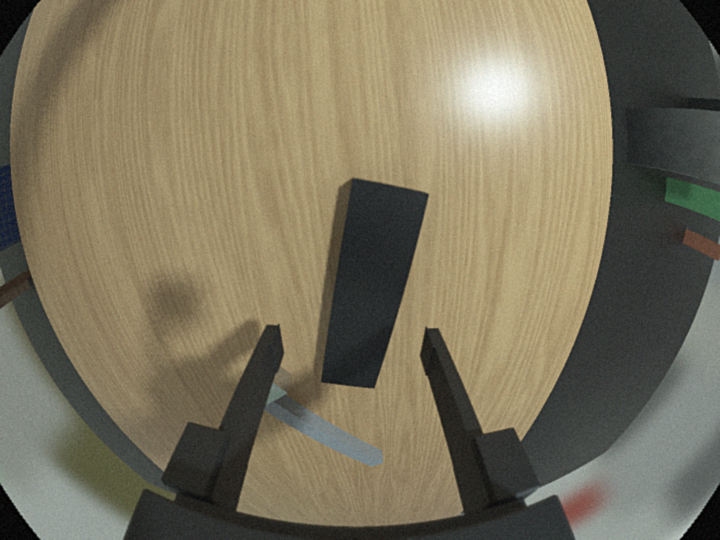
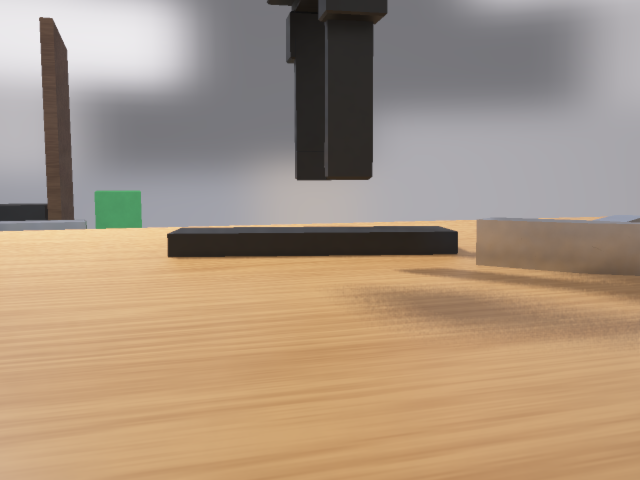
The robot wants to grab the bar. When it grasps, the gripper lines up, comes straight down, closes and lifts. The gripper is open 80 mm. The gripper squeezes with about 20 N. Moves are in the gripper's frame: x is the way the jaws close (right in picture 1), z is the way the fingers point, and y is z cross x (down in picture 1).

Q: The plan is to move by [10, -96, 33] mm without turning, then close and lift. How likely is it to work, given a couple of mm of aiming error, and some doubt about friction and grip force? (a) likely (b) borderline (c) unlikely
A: c

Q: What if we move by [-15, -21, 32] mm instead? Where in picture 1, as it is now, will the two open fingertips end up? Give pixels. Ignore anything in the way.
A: [268, 280] and [392, 283]
